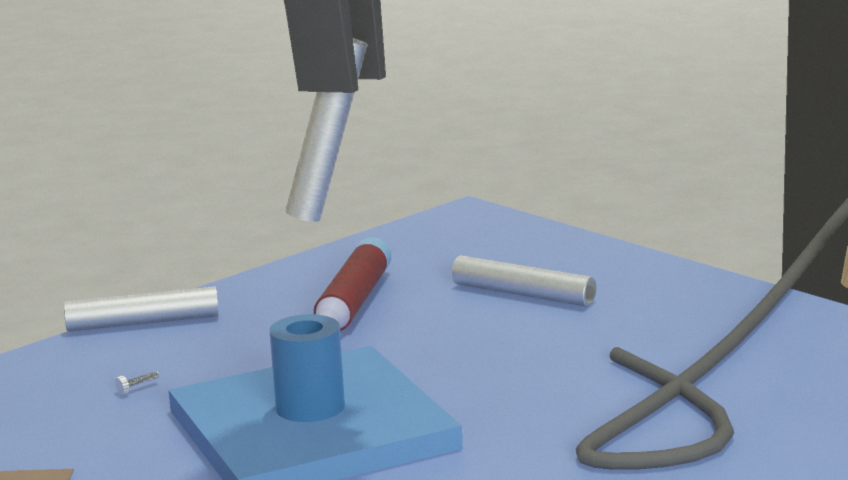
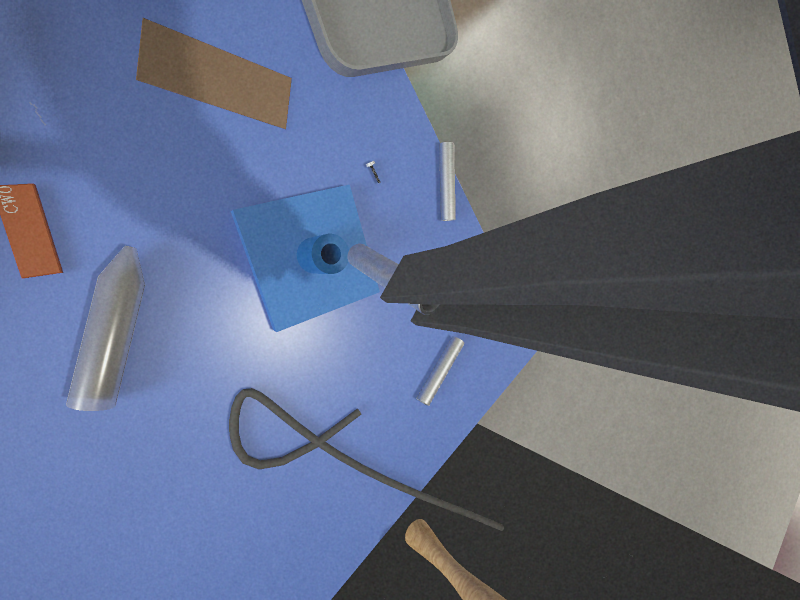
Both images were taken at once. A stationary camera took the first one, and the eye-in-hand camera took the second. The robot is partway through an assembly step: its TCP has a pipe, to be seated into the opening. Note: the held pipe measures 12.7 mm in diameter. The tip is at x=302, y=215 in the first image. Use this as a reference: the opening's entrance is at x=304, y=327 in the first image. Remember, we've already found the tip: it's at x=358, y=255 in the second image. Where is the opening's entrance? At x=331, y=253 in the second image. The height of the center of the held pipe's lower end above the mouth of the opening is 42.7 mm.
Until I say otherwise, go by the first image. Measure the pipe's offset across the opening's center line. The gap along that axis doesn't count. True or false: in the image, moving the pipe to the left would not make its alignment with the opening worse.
True

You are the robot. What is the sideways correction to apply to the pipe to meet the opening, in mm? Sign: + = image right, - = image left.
-2.3 mm

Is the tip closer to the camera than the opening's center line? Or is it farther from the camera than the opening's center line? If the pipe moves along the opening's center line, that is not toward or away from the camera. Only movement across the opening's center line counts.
Closer

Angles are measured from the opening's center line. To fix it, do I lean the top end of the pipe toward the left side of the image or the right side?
Left side

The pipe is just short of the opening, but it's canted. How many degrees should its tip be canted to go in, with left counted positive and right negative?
-18°

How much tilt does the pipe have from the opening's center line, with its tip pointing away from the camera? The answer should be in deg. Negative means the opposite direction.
-4
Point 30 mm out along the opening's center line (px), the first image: x=298, y=248
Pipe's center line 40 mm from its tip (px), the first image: x=331, y=106
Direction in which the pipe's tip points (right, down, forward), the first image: [-0.27, 0.94, 0.23]
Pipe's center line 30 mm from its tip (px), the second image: x=387, y=273
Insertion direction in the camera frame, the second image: [-0.52, -0.07, 0.85]
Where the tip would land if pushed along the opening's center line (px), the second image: x=329, y=257
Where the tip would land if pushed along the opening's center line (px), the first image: x=310, y=328

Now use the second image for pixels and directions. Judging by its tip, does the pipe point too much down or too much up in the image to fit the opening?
up

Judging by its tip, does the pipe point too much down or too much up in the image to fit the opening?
up
